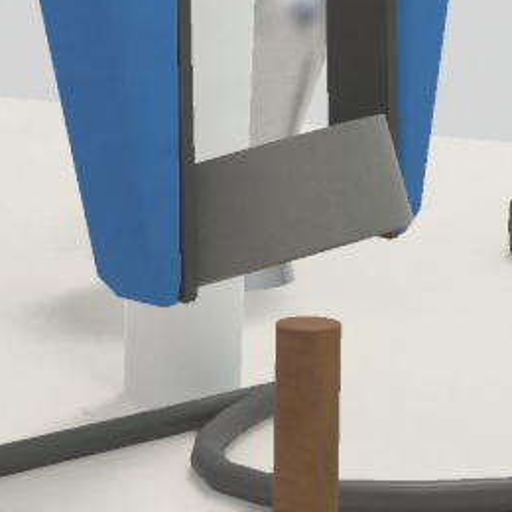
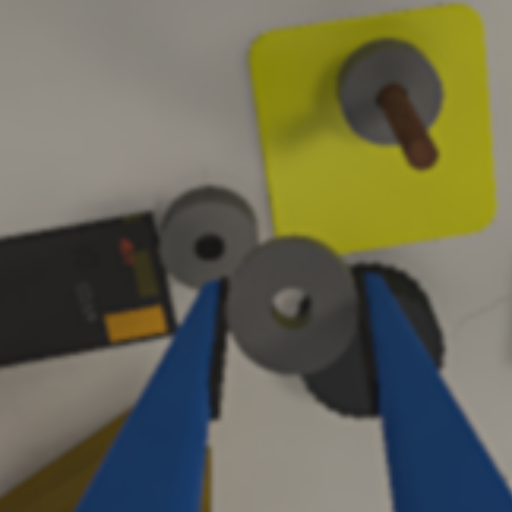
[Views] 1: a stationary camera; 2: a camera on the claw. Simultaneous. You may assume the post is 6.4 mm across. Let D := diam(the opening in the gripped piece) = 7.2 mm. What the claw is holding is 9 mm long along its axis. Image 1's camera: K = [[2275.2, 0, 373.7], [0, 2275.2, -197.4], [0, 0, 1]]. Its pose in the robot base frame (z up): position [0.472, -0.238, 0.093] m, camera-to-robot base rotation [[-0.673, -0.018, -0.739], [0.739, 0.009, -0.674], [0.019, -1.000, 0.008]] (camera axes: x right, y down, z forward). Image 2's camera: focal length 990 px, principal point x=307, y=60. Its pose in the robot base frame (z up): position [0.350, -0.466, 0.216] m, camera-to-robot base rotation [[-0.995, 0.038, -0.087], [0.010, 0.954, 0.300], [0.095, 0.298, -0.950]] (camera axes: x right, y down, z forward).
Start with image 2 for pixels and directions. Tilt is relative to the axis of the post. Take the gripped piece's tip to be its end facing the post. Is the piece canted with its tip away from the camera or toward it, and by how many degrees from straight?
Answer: Tip away from the camera, 18.9°
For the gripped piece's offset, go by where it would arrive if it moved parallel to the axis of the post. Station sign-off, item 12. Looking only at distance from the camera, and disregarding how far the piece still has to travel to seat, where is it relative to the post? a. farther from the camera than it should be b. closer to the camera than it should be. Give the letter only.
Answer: a
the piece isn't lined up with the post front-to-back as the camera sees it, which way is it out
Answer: back, away from the camera
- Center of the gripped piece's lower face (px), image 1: x=279, y=261
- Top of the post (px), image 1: x=308, y=323
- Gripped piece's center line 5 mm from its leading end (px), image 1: x=264, y=202
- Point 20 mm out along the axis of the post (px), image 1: x=312, y=117
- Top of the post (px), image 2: x=422, y=155
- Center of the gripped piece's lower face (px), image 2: x=293, y=297
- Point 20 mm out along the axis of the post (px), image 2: x=446, y=200
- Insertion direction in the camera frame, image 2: [-0.09, -0.30, 0.95]
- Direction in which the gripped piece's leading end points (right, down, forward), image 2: [-0.01, 0.01, 1.00]
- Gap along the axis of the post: 1.25 cm
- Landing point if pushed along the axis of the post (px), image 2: x=287, y=263
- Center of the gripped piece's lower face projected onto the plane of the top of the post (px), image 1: x=277, y=413
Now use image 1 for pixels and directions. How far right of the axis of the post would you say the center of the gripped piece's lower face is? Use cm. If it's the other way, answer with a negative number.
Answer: -0.27
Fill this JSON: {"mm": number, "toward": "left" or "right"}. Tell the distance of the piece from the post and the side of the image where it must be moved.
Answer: {"mm": 2.7, "toward": "right"}
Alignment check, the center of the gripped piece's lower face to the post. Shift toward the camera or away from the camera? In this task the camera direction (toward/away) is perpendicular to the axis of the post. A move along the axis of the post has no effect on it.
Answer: Away
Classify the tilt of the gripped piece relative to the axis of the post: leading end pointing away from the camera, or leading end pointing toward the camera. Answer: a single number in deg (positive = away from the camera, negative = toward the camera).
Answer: -9.6
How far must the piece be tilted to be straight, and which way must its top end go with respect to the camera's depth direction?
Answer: 9.6 degrees, top end toward the camera
